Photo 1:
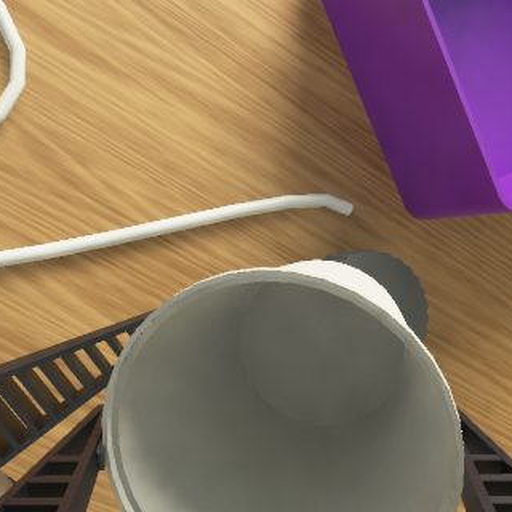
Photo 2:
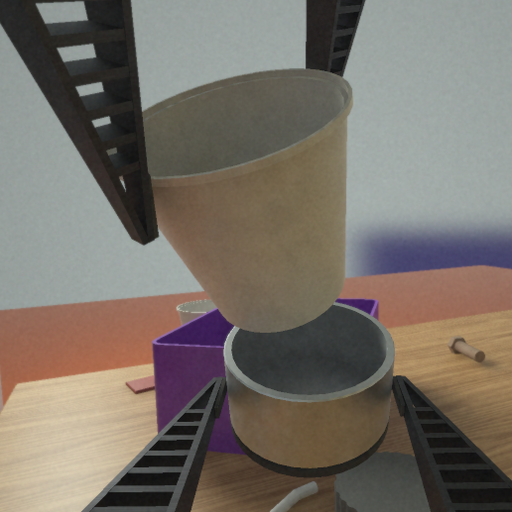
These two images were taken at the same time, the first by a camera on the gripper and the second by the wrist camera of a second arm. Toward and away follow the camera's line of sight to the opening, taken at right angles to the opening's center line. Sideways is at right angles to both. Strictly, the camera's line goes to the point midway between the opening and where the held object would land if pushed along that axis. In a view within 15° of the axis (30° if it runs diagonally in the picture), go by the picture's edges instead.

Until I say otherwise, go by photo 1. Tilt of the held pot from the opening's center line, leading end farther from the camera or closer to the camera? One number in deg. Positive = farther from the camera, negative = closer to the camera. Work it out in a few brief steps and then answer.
Leading end at (321, 344)
50 mm back along its center line: (285, 424)
If it were straight, that would be at (365, 429)
The difference has a component of 30.4 px closer to the camera
At about 4.75 px/mm, that's 30.4 / 4.75 = 6.4 mm
Its back end leans asin(6.4 / 50) = 7° that way, so its leading end points farther from the camera
Final answer: 7
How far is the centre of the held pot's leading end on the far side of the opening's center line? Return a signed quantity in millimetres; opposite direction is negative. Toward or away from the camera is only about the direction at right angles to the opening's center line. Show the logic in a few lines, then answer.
Photo 1: leading end at (321, 344), opening at (287, 386)
Photo 2: leading end at (280, 282), opening at (309, 341)
Let g be the gap along the axis, d the offset away from photo 1's camera, and s the offset to the right in photo 1
s ≈ 12.9 mm
In photo 1 it looks -7.3 mm out along the axis: 0.4 g + 0.92 d - 0.07 s = -7.3
In photo 2 it looks 20.3 mm out along the axis: 0.82 g - 0.13 d + 0.56 s = 20.3
Solving: g = 13.9 mm, d = -13.0 mm
Final answer: -13.0
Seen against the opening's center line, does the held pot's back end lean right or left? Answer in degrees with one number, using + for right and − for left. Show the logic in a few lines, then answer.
Leading end at (321, 344)
50 mm back along its center line: (285, 424)
If it were straight, that would be at (365, 429)
The difference has a component of 71.2 px left
At about 5.11 px/mm, that's 71.2 / 5.11 = 13.9 mm
Its back end leans asin(13.9 / 50) = 16° that way, so its leading end points right
Final answer: -16
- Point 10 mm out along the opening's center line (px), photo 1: (291, 401)
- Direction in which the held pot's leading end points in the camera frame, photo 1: [0.20, -0.12, 0.97]
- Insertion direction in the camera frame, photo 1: [-0.11, -0.14, 0.98]
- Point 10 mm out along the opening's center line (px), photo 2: (309, 315)
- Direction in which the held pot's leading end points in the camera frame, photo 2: [0.19, 0.77, 0.61]
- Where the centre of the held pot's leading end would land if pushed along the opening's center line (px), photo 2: (281, 316)
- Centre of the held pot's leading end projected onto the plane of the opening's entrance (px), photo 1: (312, 328)
